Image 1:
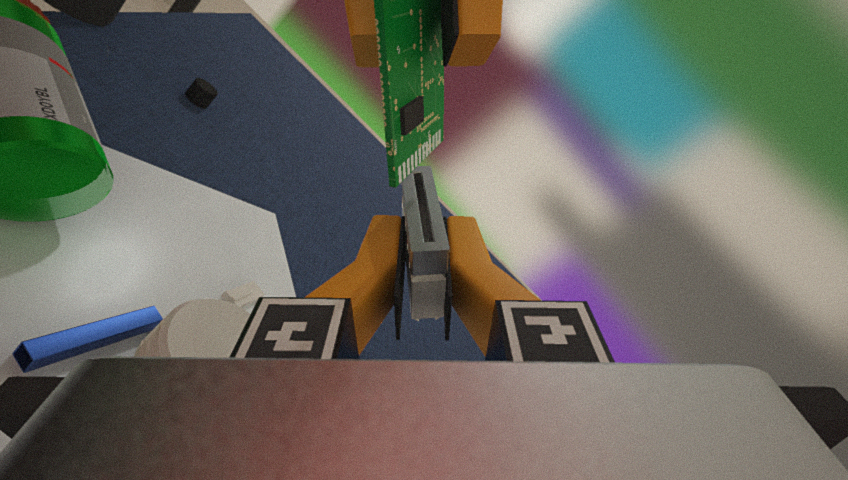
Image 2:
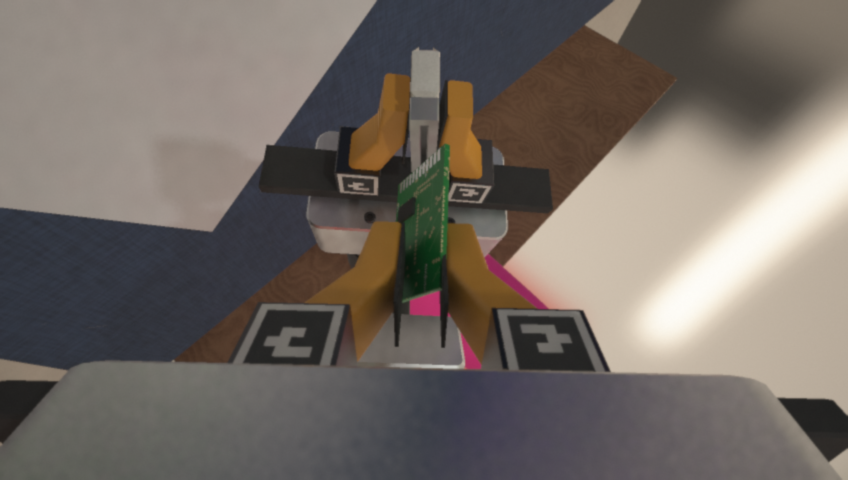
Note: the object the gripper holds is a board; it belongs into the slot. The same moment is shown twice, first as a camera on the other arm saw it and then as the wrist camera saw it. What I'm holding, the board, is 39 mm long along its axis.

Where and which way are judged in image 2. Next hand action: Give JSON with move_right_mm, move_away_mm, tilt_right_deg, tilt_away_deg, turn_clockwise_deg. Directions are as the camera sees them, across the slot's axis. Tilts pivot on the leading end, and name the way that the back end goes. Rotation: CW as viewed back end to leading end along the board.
{"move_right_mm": 0.3, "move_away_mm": 5.2, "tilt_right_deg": 2, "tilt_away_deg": 5, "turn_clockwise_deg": -29}

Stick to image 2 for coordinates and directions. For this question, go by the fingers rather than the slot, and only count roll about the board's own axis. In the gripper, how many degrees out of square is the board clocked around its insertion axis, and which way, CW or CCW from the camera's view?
29° CW
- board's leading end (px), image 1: (419, 161)
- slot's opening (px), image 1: (422, 202)
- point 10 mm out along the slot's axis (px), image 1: (423, 165)
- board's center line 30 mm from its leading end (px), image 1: (414, 10)
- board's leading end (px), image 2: (422, 166)
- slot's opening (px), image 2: (423, 150)
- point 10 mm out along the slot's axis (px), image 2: (422, 180)
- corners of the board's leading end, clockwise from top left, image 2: (398, 184), (445, 142), (450, 144), (403, 185)
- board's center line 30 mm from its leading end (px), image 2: (415, 265)
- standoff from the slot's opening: 7.9 mm
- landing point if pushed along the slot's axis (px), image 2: (422, 141)
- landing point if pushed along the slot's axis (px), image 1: (419, 190)
